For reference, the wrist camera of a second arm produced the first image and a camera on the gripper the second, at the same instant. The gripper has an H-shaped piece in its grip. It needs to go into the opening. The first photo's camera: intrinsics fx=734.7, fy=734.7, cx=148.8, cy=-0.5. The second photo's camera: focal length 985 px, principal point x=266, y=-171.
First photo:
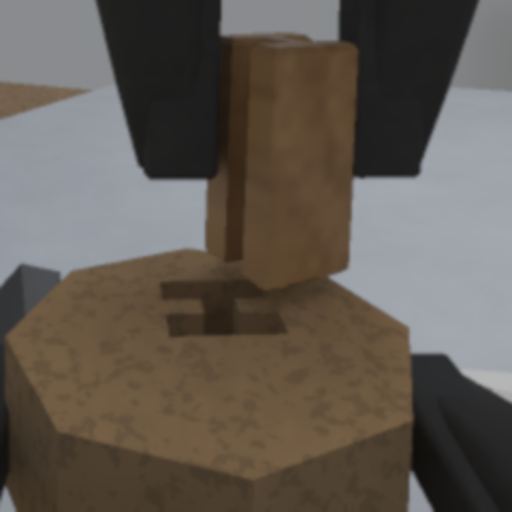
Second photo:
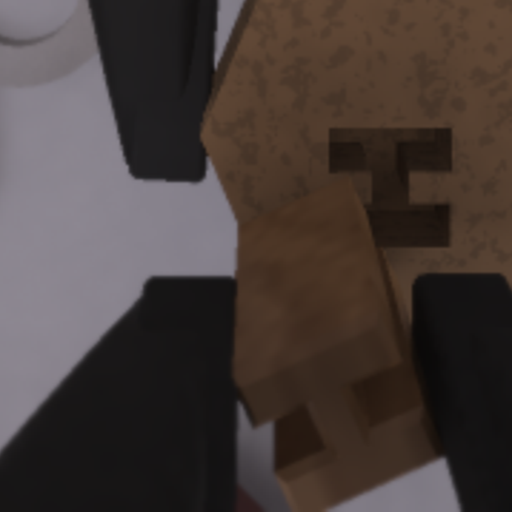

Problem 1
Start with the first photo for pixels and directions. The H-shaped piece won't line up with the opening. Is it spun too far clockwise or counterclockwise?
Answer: It's spun 25° too far counterclockwise.
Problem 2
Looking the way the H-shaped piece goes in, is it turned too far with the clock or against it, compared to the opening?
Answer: Against it
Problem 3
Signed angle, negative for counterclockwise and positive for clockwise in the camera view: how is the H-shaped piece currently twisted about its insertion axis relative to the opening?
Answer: -25°
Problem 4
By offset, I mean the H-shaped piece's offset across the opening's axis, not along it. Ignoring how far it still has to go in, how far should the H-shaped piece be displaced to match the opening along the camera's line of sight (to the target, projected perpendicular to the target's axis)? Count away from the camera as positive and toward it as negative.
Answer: -7.0 mm
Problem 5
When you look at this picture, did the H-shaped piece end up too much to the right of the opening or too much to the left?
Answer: right
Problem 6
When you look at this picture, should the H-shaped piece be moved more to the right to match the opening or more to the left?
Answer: left
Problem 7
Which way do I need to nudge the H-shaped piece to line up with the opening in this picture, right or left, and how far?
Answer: Left, 6.1 mm
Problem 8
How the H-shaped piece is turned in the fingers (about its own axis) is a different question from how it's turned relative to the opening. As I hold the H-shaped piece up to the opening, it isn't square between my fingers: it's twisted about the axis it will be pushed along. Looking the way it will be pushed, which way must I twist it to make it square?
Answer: Clockwise
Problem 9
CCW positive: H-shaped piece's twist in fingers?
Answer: +25°
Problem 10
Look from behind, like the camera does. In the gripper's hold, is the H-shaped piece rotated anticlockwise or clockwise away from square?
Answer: It's rotated anticlockwise by 25 degrees.
